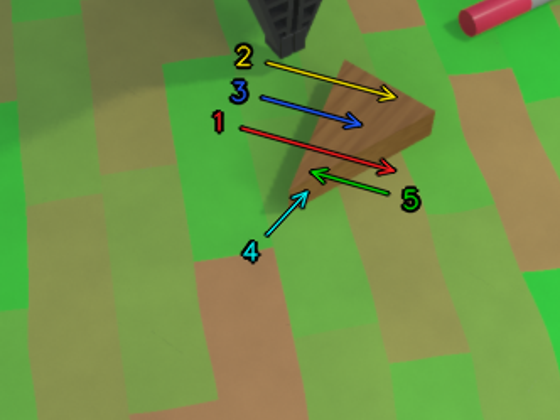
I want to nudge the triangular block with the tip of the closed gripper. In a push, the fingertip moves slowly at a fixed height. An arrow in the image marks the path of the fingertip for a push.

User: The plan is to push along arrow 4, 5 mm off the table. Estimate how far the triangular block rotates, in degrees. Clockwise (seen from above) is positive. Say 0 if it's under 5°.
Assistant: 0
